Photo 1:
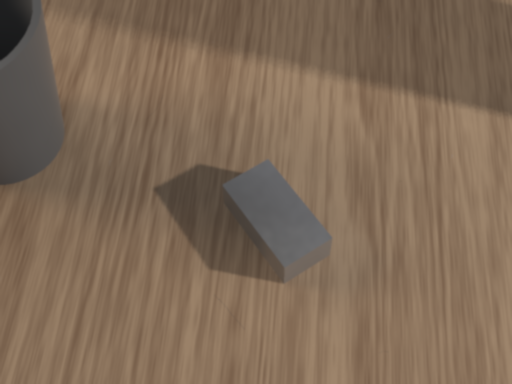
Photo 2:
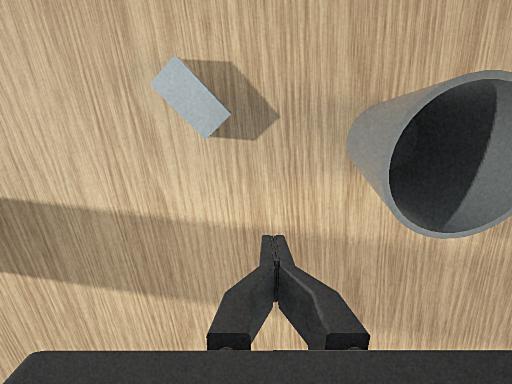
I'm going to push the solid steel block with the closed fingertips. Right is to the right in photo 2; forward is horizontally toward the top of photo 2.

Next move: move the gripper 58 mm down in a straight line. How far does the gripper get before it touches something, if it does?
All the way
